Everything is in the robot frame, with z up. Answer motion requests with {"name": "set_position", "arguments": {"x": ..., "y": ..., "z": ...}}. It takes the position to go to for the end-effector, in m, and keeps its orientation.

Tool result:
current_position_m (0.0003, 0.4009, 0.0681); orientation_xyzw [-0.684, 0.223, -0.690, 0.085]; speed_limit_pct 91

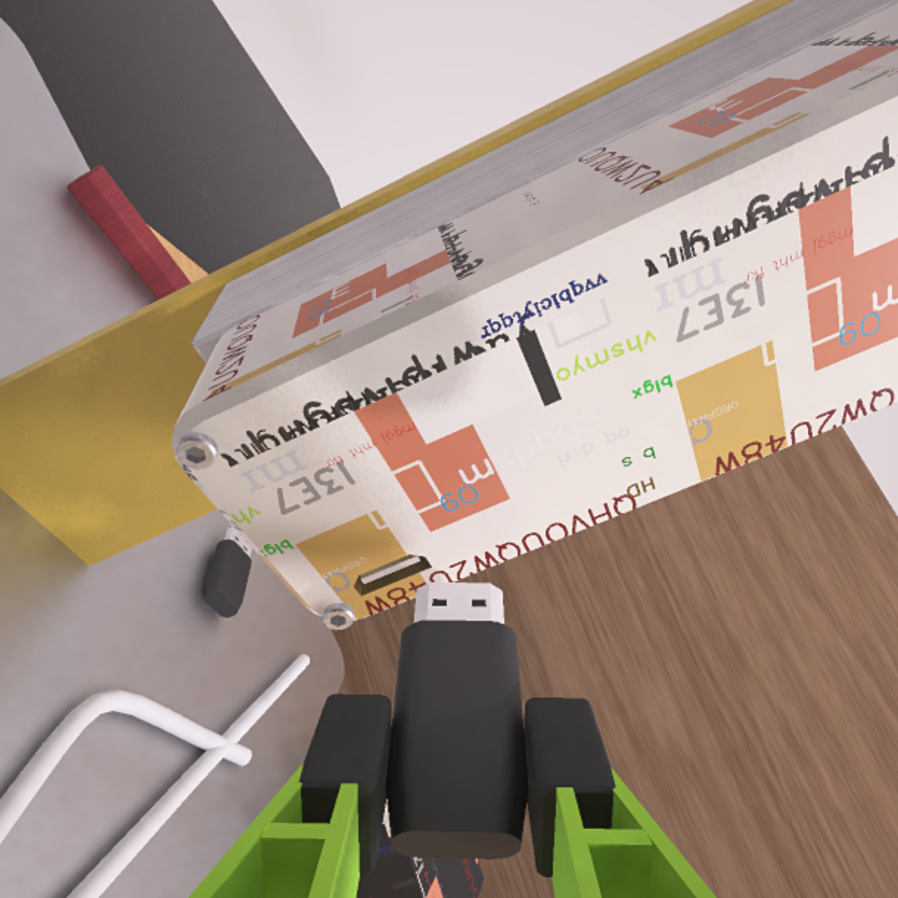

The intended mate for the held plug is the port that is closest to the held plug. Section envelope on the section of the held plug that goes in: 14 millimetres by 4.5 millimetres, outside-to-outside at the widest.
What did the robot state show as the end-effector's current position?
(0.0003, 0.4009, 0.0681)
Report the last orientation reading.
[-0.684, 0.223, -0.690, 0.085]
